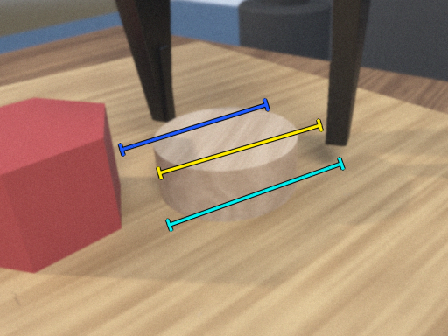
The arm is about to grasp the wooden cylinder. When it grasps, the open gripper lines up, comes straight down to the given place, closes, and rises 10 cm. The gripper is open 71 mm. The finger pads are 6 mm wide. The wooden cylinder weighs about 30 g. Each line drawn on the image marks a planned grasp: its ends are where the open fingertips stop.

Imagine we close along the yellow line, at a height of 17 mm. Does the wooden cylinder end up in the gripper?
Yes.
